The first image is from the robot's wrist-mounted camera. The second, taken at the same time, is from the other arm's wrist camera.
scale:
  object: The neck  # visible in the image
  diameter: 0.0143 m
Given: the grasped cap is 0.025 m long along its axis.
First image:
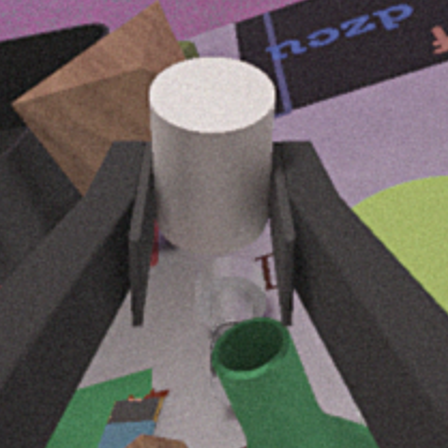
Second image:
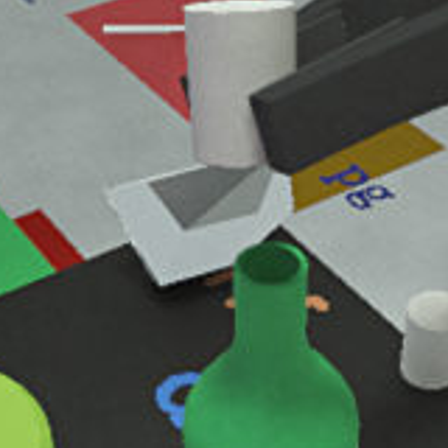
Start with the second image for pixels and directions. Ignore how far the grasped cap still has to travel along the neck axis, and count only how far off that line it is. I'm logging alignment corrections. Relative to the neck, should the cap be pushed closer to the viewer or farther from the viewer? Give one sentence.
It should be pushed farther from the viewer.
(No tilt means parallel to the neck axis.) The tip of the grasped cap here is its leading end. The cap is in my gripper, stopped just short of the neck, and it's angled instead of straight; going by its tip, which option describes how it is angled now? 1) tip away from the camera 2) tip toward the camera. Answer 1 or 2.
2
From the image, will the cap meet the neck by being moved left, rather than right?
No
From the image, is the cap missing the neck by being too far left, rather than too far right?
Yes
